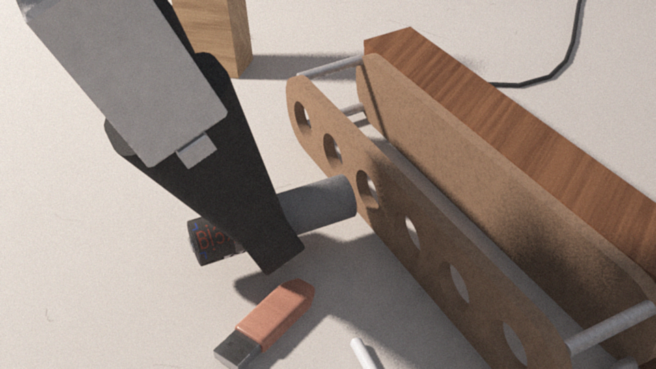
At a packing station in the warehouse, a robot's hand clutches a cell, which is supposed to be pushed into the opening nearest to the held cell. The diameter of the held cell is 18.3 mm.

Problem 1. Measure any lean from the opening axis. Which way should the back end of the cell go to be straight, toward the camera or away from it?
Toward the camera, by 2°.
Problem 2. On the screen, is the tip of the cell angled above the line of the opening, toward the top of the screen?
No
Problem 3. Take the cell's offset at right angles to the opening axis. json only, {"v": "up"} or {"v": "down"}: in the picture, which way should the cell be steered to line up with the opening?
{"v": "down"}
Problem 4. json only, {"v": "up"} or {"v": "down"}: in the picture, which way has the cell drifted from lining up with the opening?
{"v": "up"}
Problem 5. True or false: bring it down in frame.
True
